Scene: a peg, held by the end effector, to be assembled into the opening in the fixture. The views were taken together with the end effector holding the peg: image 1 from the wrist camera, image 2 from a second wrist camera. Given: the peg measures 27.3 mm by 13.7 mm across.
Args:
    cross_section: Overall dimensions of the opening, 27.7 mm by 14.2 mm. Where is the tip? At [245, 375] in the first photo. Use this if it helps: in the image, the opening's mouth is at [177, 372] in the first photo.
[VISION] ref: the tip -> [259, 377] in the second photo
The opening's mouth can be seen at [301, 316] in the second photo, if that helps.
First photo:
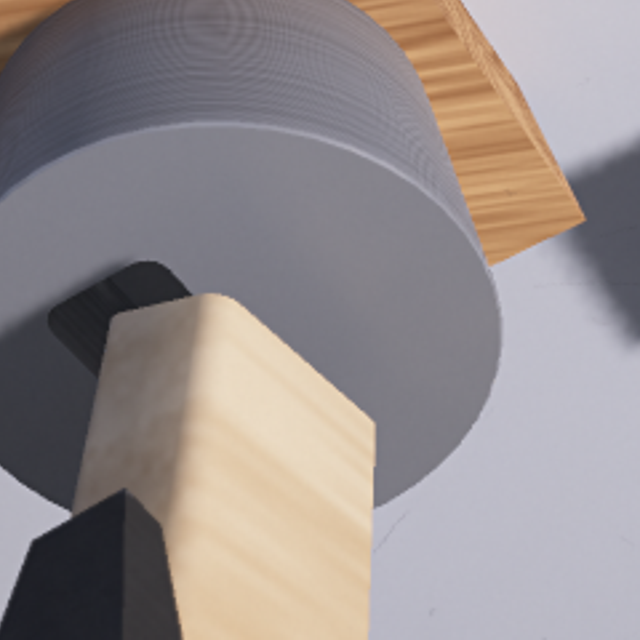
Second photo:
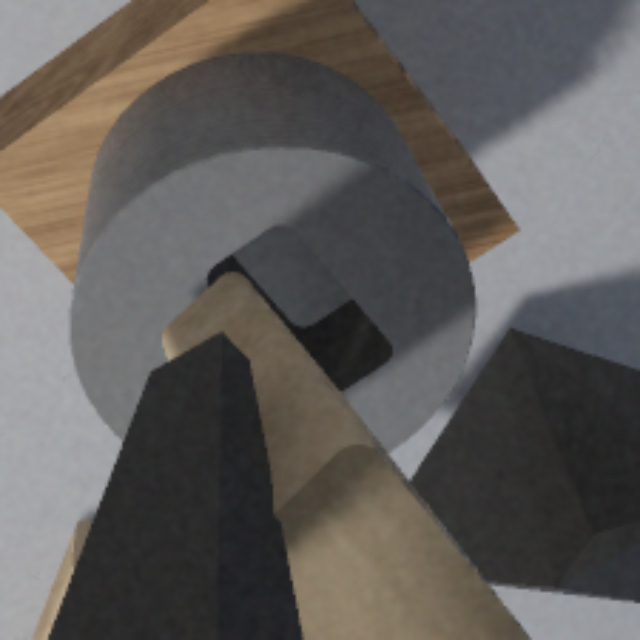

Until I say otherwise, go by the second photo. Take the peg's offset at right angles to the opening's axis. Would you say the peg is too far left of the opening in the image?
Yes

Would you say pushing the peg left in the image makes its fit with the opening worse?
Yes

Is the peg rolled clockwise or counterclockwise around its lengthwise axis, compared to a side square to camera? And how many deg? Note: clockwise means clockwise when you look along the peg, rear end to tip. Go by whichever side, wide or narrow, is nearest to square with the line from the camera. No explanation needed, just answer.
counterclockwise, 8.8 degrees

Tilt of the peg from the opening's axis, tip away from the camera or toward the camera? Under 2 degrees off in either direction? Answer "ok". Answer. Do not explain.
away

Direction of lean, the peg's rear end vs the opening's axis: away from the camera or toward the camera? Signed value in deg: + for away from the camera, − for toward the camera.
-16.7

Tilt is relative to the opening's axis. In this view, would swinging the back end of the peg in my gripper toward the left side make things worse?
No

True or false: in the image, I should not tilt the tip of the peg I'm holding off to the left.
True

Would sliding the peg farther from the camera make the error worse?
Yes
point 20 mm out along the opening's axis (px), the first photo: [178, 549]
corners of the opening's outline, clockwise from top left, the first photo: [36, 316], [153, 251], [312, 426], [198, 479]
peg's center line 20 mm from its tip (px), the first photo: [219, 602]
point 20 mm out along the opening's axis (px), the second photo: [327, 431]
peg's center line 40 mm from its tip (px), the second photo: [371, 567]
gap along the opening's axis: 5.2 mm
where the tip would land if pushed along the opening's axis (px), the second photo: [255, 349]
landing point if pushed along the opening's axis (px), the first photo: [242, 335]

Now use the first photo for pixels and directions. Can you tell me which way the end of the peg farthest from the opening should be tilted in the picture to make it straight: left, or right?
Right
